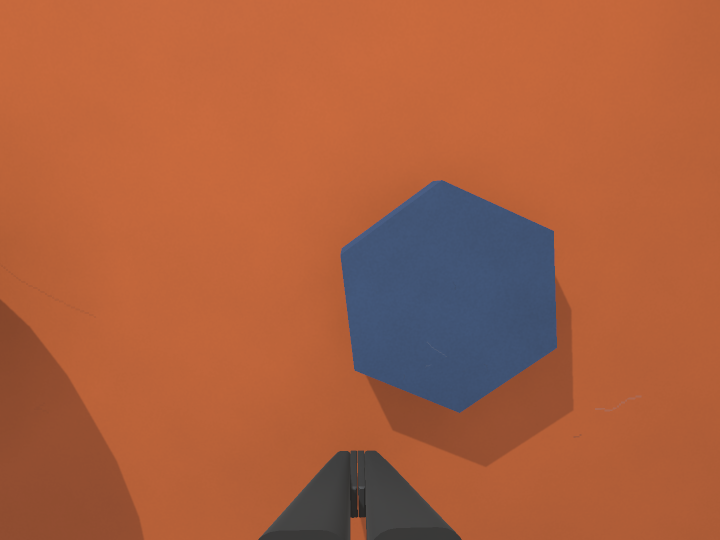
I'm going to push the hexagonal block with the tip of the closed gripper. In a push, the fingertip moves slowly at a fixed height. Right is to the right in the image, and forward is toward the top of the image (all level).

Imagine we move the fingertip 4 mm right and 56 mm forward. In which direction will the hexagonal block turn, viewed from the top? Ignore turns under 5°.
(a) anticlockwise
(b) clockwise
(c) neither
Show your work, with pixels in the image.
The push goes from (357, 463) to (371, 286).
In the image, it goes mostly up.
The center of mass is at (446, 296).
The push's line passes left of the center of mass.
Pushing up, left of the center of mass, turns it clockwise.
Answer: b
